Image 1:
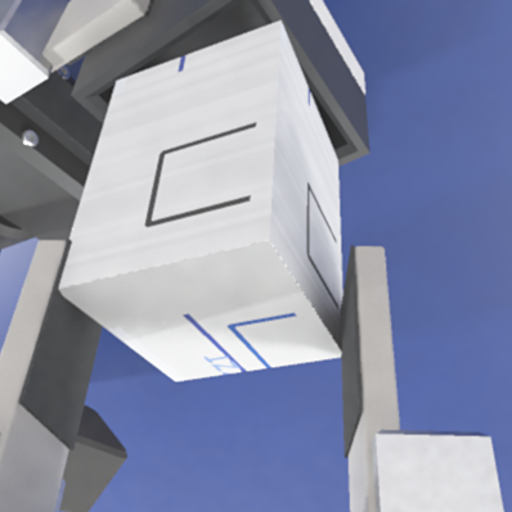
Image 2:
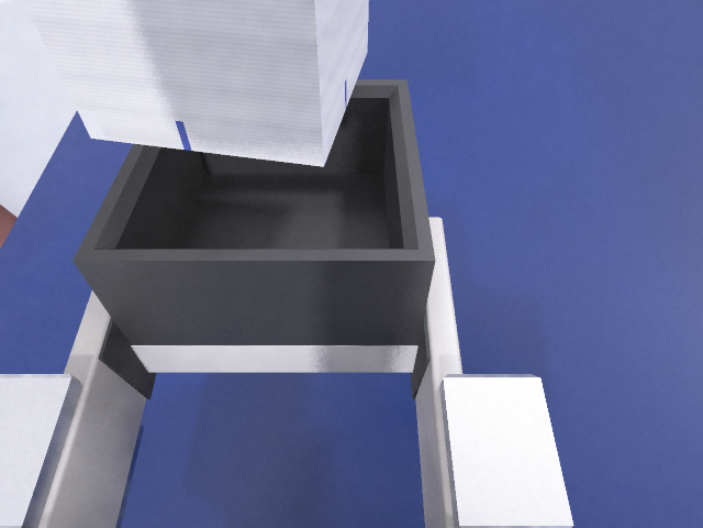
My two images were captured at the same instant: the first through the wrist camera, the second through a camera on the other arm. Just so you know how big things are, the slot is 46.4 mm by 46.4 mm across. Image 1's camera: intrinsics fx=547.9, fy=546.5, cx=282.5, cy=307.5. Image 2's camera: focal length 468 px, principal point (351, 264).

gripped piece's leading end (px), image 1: (235, 123)
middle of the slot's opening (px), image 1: (227, 125)
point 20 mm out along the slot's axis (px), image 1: (220, 181)
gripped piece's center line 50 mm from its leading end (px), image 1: (215, 299)
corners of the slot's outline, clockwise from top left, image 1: (96, 100), (247, 2), (348, 149), (213, 209)
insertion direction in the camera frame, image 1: [0.03, -0.85, 0.53]
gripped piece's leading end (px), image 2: (245, 90)
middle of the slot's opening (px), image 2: (273, 151)
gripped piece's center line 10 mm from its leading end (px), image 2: (235, 35)
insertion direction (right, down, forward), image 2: [0.00, 0.66, 0.75]
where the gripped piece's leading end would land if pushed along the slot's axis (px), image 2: (252, 131)
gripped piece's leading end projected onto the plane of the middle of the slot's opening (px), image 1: (237, 99)

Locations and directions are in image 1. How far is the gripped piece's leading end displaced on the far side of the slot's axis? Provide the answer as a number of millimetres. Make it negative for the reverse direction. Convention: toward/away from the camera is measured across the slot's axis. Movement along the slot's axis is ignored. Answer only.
-8.3

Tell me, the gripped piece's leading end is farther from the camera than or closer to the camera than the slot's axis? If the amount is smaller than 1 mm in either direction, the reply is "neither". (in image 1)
closer

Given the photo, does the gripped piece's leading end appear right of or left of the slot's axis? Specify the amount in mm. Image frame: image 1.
right, 1.8 mm

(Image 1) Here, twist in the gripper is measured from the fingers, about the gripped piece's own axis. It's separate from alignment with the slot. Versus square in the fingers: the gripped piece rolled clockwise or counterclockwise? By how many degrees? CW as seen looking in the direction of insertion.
counterclockwise, 21°

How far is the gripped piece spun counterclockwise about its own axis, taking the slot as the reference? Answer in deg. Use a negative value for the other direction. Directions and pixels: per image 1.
-11
